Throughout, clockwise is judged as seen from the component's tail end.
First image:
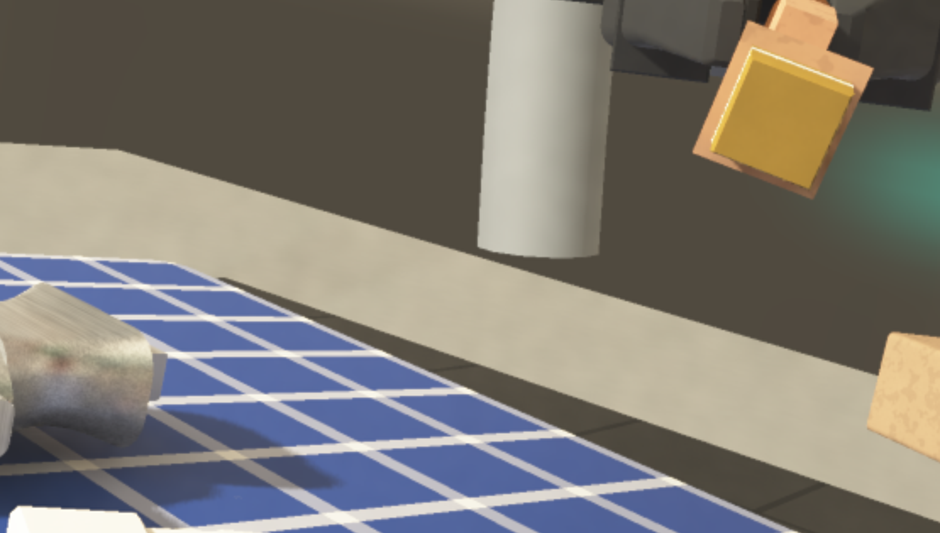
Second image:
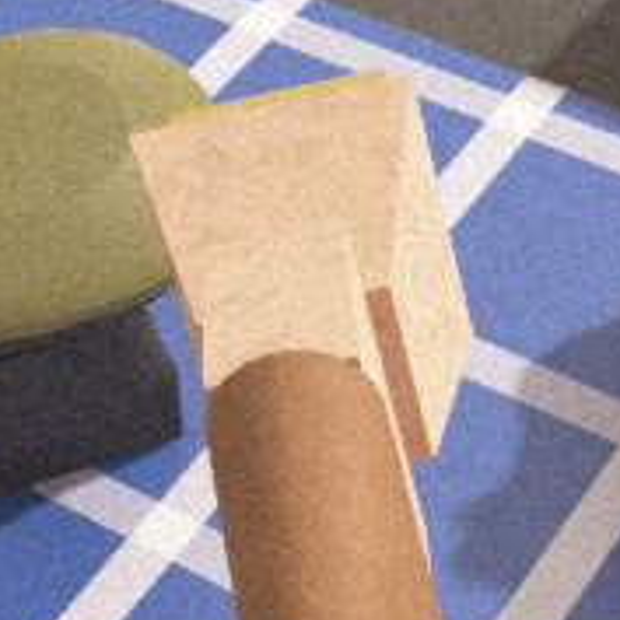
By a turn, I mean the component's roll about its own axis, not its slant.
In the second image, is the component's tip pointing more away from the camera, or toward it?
Away

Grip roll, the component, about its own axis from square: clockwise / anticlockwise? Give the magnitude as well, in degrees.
14.3° anticlockwise

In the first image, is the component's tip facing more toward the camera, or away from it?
Toward
